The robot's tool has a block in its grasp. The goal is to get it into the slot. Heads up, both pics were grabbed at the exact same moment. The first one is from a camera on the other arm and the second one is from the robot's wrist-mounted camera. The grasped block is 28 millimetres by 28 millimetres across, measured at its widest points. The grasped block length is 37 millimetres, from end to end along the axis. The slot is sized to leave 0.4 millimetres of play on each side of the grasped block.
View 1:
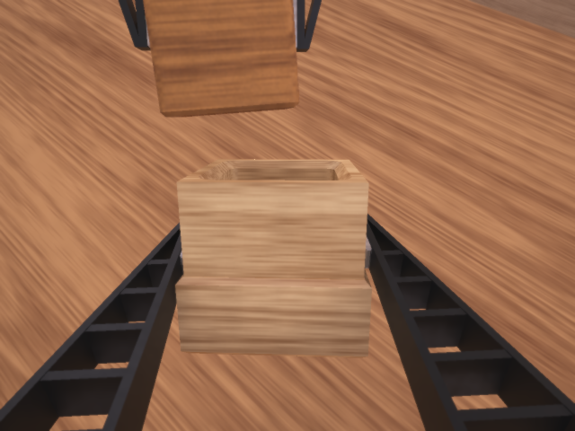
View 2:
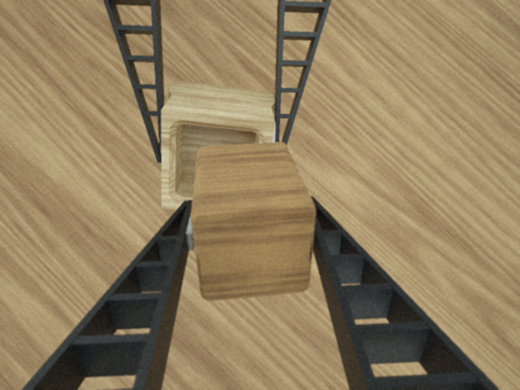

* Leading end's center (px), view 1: (233, 112)
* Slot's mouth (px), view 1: (278, 168)
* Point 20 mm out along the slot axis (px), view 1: (277, 81)
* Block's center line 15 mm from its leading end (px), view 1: (226, 42)
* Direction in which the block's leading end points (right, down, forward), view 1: [0.08, 0.96, 0.25]
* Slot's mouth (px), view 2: (215, 167)
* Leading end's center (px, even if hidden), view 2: (243, 183)
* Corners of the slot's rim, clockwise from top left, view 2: (175, 124), (260, 134), (250, 205), (174, 198)
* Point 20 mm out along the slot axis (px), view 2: (210, 195)
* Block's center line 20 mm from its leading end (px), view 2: (249, 217)
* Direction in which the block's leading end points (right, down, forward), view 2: [-0.11, -0.50, 0.86]
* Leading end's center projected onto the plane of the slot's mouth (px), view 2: (243, 165)
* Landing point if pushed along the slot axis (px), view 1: (236, 169)

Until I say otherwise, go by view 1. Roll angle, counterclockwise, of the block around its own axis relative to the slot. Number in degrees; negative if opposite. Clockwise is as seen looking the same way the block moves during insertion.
8.1

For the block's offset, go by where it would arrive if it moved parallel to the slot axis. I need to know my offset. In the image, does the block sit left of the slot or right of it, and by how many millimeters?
Left of it, 10.2 mm

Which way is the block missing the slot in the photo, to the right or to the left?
It's missing it to the left.

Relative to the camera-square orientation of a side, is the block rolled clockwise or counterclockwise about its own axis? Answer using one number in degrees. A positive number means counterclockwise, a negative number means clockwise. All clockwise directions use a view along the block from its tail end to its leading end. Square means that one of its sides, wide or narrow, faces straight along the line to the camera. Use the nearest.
-2.3

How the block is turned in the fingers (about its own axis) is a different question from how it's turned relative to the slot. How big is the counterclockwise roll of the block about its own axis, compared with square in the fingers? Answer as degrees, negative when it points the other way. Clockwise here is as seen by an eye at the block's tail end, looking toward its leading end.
0.0

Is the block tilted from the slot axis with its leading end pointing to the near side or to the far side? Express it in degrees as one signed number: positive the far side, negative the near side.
-0.7

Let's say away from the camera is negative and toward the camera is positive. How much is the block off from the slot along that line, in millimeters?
+0.6 mm

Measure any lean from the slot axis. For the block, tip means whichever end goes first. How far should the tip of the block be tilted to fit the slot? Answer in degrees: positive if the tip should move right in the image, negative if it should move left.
-4.1°
